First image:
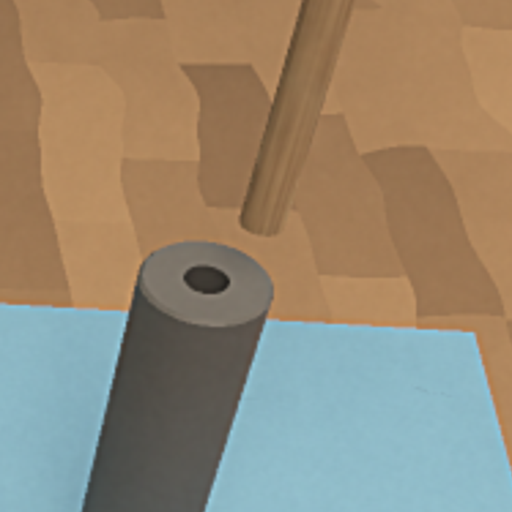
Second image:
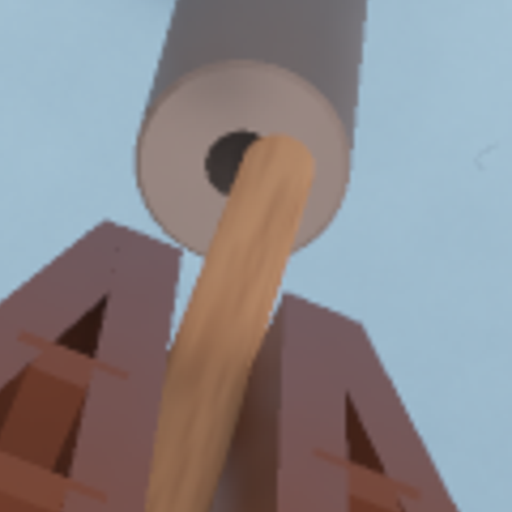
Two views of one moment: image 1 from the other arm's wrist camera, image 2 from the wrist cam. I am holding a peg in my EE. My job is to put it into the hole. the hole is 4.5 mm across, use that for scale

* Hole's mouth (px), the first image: x=206, y=279
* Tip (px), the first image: x=261, y=223
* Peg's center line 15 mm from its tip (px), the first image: x=307, y=71
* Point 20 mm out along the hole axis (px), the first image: x=258, y=94
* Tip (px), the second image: x=278, y=169
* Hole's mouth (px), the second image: x=241, y=165
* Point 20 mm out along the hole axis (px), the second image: x=218, y=288
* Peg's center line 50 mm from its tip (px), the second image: x=167, y=488
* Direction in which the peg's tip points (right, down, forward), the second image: [0.04, -0.18, 0.98]
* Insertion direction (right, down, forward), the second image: [0.00, -0.24, 0.97]
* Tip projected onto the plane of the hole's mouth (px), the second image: x=284, y=129
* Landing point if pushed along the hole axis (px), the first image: x=242, y=286
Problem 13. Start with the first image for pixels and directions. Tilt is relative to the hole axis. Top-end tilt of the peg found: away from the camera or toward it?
The top end is tilted 4.1° away from the camera.
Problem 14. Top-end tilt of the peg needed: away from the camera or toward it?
The top end needs tilting 4.1° toward the camera.
